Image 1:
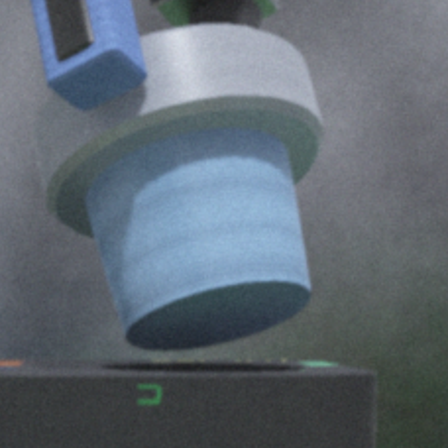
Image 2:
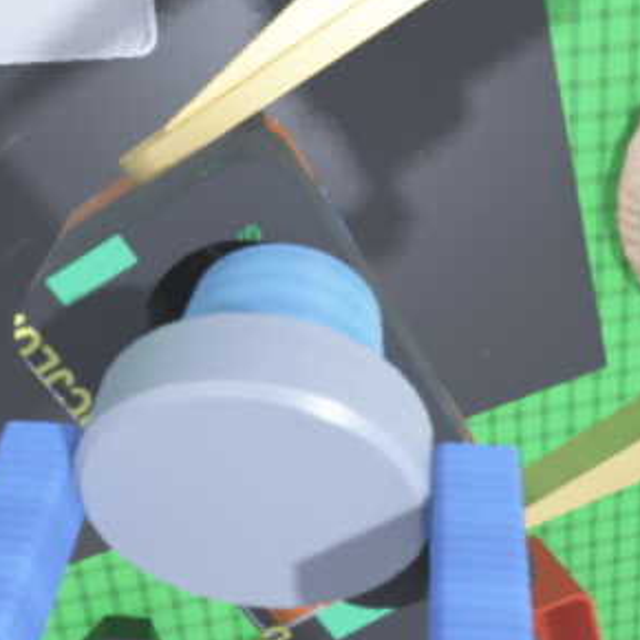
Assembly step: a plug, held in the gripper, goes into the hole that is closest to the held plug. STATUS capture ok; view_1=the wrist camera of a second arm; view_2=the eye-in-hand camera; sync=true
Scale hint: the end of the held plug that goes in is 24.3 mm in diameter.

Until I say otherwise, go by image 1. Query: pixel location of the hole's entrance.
(200, 367)

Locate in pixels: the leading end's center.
(217, 318)

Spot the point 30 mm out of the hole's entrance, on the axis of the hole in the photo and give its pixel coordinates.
(203, 119)

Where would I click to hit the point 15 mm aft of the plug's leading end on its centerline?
(190, 202)

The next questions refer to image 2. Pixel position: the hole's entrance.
(244, 337)

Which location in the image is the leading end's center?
(286, 321)

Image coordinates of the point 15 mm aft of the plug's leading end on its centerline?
(269, 416)

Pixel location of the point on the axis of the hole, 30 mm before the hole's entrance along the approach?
(249, 462)

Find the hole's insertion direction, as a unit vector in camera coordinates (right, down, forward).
[-0.10, -0.45, 0.89]

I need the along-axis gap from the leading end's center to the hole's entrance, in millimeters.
5.9 mm

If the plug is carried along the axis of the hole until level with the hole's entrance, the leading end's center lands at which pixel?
(283, 303)

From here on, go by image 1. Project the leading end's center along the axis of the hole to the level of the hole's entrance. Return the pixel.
(217, 369)

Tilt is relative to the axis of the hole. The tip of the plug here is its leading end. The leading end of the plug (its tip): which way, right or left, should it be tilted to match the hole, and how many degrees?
Left, 13°

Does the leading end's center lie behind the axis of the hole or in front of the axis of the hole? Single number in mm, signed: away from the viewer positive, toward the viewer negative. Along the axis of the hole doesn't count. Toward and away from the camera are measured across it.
-6.2

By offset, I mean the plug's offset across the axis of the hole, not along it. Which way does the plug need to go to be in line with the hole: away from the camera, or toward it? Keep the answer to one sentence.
It needs to go away from the camera.

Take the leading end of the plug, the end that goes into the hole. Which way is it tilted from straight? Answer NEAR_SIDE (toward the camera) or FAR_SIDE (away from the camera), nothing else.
NEAR_SIDE

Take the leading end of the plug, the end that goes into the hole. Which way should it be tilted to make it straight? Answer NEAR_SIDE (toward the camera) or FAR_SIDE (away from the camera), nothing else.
FAR_SIDE

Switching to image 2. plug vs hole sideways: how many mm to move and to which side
5.2 mm, left

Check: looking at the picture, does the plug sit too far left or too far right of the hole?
Too far right
